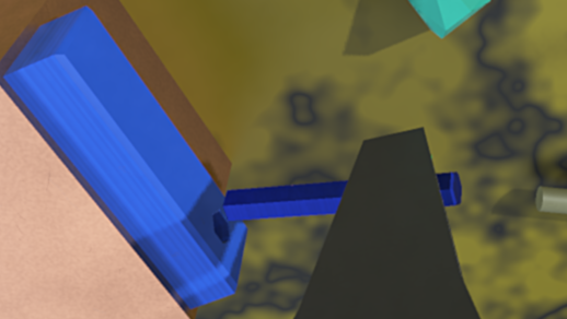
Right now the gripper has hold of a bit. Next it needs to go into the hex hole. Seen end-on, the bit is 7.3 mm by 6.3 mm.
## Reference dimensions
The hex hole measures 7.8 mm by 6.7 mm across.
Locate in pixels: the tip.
x=230, y=204

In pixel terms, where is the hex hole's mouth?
x=221, y=226

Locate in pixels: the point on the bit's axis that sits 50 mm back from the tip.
x=456, y=188

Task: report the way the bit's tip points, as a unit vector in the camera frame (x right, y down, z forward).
[-0.94, 0.14, 0.32]

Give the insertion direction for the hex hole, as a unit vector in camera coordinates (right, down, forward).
[-0.91, 0.37, 0.16]

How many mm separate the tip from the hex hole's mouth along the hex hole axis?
7.4 mm

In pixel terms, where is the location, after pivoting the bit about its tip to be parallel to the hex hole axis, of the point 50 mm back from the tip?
x=448, y=122

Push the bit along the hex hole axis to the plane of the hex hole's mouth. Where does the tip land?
x=199, y=216

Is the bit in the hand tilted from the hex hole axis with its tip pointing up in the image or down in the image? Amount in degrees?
Up, 14°

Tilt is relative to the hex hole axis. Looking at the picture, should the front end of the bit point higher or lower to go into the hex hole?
lower

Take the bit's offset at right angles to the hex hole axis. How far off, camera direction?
8.3 mm too close to the camera.

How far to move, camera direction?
8.3 mm away from the camera.

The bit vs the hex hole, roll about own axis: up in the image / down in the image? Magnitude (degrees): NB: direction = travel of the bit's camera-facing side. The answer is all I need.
Up, 12°

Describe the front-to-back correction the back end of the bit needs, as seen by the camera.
Leaning away from the camera

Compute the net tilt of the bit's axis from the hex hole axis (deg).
16°
